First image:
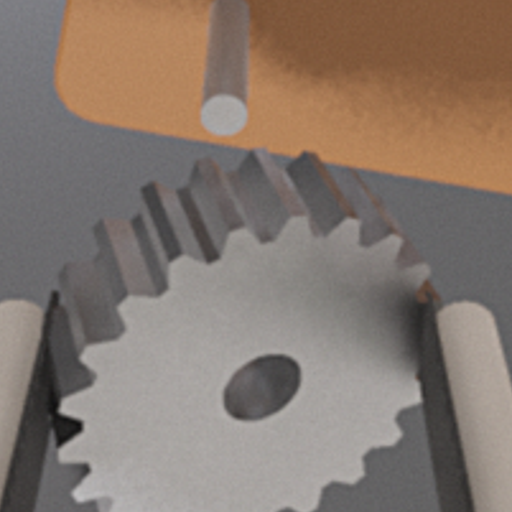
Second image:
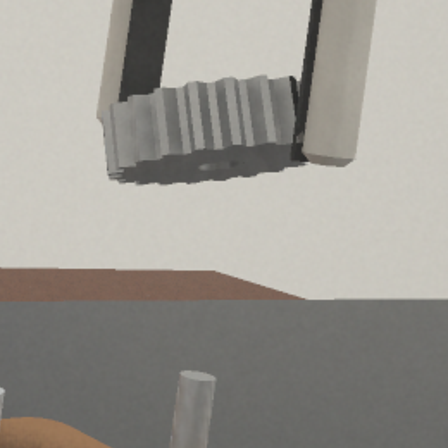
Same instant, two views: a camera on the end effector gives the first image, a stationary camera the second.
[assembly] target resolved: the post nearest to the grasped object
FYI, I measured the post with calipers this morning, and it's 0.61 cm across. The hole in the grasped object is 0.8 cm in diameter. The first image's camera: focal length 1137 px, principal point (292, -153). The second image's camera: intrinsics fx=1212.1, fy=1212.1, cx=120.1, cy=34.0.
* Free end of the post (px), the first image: (224, 115)
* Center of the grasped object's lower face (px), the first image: (227, 308)
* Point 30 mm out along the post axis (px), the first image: (215, 273)
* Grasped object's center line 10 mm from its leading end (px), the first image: (260, 382)
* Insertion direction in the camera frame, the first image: [-0.03, -0.34, 0.94]
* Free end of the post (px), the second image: (197, 375)
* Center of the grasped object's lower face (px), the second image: (220, 165)
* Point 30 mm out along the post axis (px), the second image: (222, 197)
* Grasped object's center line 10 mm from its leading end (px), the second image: (213, 107)
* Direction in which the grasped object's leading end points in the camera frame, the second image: [0.10, 0.96, -0.26]
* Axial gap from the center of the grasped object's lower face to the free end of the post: 35.1 mm
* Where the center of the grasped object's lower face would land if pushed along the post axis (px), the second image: (191, 373)
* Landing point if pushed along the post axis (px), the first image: (234, 115)

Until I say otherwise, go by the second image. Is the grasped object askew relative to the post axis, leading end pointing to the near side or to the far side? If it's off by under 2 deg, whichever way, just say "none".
Near side

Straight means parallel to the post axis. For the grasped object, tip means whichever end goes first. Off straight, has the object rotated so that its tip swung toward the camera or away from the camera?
Toward the camera

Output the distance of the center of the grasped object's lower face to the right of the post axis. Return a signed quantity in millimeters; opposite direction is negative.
-1.1

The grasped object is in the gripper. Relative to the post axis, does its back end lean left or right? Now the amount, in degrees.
Left, 15 deg

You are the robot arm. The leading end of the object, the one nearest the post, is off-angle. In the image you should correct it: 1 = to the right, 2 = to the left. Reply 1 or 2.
2
